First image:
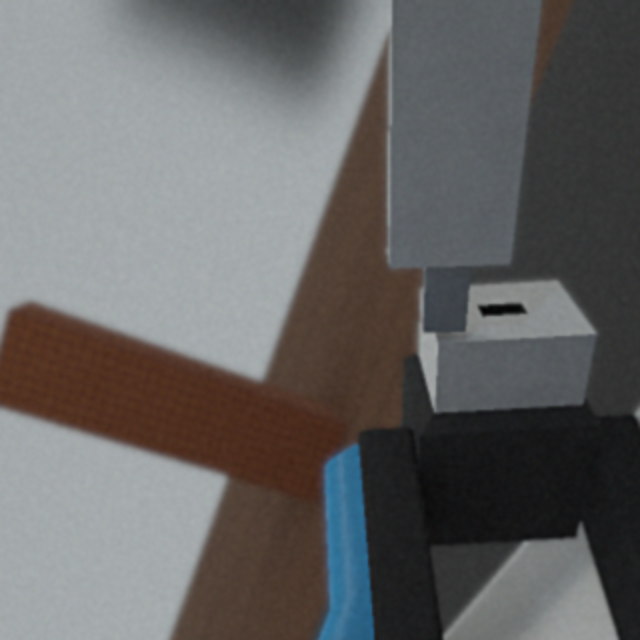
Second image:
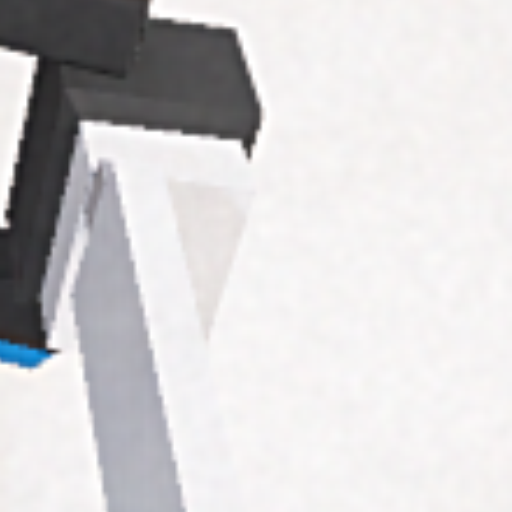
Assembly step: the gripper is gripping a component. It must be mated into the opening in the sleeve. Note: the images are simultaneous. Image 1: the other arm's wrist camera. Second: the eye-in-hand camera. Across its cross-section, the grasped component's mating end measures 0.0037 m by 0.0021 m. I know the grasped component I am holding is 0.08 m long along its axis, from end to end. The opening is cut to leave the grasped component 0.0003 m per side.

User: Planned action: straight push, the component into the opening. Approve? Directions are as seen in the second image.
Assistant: Not yet. Turn the component 3° counterclockwise, as seen from its tail end. Move the component 0.0016 m right and 0.0078 m to the far side. Then push it straight in.

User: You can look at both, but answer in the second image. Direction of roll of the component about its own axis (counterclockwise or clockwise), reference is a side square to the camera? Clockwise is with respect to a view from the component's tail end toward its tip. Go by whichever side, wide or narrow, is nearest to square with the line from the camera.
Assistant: clockwise
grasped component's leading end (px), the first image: (443, 327)
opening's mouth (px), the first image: (502, 309)
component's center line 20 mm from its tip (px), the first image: (459, 62)
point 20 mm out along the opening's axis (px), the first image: (528, 62)
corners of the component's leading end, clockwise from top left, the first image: (420, 323), (463, 321), (465, 332), (422, 333)
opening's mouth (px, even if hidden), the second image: (148, 272)
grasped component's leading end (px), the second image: (105, 186)
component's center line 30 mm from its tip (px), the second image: (157, 445)
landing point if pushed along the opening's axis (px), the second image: (104, 179)
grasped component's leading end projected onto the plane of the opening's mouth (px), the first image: (442, 337)

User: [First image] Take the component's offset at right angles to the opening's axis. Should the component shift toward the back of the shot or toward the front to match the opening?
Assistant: Toward the back

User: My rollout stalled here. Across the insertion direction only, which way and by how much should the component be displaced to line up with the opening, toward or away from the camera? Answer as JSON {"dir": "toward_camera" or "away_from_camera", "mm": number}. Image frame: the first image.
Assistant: {"dir": "away_from_camera", "mm": 6.2}
